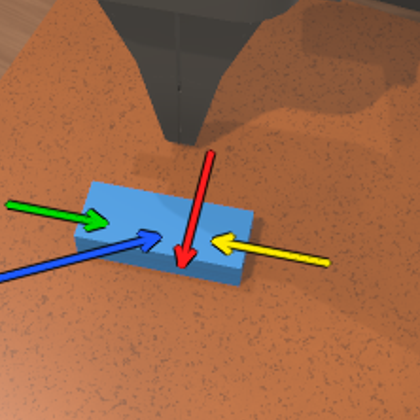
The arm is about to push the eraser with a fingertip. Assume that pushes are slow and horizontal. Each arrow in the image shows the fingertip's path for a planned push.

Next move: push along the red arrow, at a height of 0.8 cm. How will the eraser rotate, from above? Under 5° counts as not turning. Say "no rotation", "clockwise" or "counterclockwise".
clockwise
